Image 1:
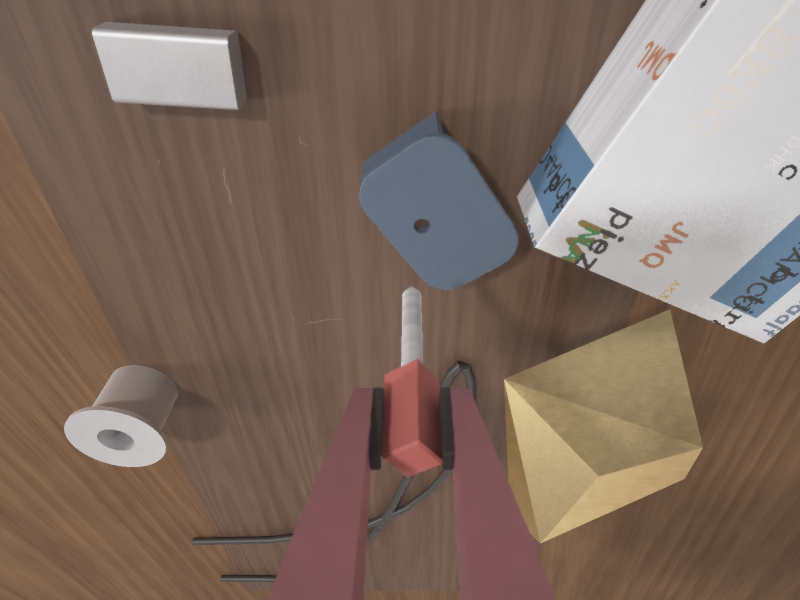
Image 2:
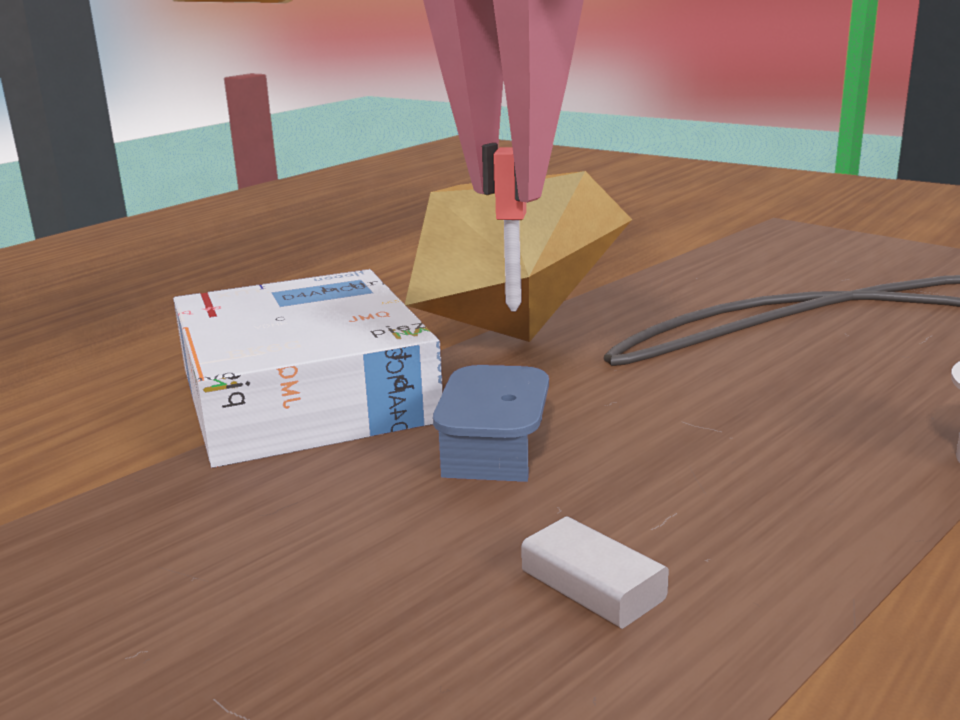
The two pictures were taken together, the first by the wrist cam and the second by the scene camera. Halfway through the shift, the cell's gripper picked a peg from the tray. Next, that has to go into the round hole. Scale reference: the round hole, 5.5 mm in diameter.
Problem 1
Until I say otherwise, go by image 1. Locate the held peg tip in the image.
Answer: [411, 288]

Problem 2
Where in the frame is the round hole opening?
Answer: [422, 226]

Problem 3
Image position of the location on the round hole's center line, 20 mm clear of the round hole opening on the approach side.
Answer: [423, 261]

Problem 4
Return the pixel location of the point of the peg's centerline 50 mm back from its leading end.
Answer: [412, 446]

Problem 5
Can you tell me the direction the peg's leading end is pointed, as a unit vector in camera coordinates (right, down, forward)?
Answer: [0.00, -0.63, 0.78]

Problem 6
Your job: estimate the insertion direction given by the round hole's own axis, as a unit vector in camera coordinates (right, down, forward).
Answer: [0.00, -0.63, 0.78]

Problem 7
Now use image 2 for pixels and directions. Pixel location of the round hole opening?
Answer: [508, 397]

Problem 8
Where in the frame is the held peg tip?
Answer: [513, 310]

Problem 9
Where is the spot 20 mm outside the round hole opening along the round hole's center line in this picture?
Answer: [507, 344]

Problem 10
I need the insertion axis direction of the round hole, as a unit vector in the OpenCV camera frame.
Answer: [0.03, 0.92, 0.38]

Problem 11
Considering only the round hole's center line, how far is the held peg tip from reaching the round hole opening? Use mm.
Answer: 33.3 mm

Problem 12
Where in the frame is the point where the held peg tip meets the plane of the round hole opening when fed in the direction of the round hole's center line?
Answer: [515, 400]

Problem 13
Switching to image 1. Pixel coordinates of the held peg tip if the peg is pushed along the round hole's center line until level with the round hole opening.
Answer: [411, 225]
